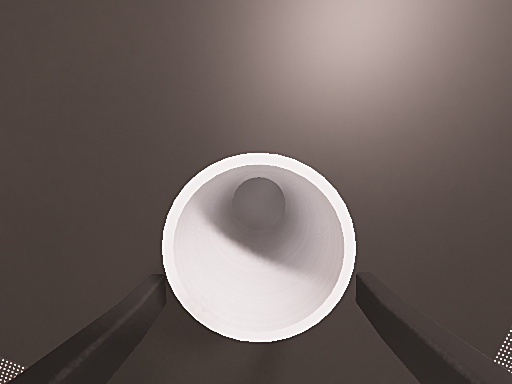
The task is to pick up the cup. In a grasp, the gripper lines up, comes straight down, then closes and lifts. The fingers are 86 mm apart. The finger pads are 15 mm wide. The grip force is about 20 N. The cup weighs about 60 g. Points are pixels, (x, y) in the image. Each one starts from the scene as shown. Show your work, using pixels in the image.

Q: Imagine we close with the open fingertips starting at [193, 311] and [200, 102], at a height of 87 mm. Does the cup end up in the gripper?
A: Way in: clear.
The fingers overlap it by 28 mm from their tips.
They meet a corner or a slope.
That's too steep for friction to hold.
Answer: No

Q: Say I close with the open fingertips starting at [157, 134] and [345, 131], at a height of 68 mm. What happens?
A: Way in: clear.
Between the pads: nothing. They close 3 mm to the side of it.
Answer: The fingers miss it, and close on air.

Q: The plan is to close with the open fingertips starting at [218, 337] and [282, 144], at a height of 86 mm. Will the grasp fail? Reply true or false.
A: Way in: clear.
The fingers overlap it by 28 mm from their tips.
Width at the pads: 60 mm
Once gripped, the pads press on it head-on.
Weight: about 60 g
Center of mass: [258, 217], 3 mm horizontally from the middle of where it's gripped
The pads can hold that.
Answer: false

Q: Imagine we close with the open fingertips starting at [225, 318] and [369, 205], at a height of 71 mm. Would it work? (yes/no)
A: Way in: clear.
The fingers overlap it by 43 mm from their tips.
They meet a corner or a slope.
That's too steep for friction to hold.
Answer: no

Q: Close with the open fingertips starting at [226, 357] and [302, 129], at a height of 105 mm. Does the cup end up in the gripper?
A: Way in: clear.
The fingers overlap it by 10 mm from their tips.
Width at the pads: 60 mm
Once gripped, the pads press on it head-on.
Weight: about 60 g
Center of mass: [258, 217], 2 mm horizontally from the middle of where it's gripped
The pads can hold that.
Answer: Yes.

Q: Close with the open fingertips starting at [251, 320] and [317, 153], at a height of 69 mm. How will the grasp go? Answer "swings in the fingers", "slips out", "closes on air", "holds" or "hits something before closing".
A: Way in: clear.
The fingers overlap it by 46 mm from their tips.
Width at the pads: 55 mm
Once gripped, the pads press on it about 10° from head-on.
Weight: about 60 g
Center of mass: [258, 217], 14 mm horizontally from the middle of where it's gripped
The pads can hold that.
Answer: holds
